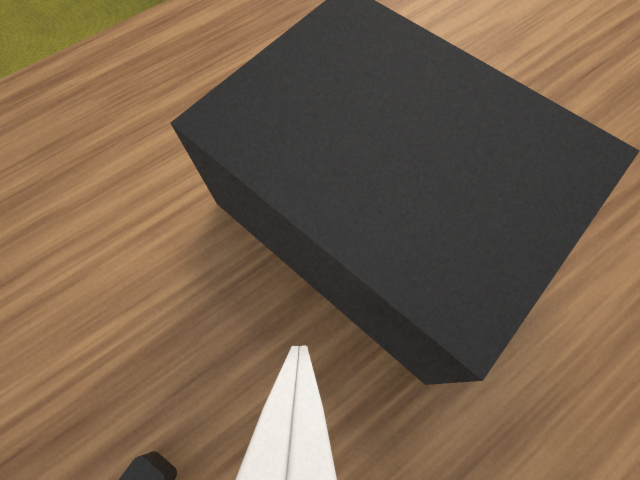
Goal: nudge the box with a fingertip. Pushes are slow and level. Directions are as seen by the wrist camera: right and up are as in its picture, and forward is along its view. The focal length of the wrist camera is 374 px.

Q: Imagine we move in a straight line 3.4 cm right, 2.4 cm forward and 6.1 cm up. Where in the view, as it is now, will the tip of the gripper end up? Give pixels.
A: (375, 204)

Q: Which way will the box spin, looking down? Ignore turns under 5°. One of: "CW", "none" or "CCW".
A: none

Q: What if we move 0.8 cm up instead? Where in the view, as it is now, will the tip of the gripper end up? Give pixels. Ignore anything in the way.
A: (299, 331)

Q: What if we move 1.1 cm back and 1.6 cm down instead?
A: (296, 404)

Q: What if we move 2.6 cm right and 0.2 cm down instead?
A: (363, 354)

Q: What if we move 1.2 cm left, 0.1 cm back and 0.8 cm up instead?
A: (269, 330)
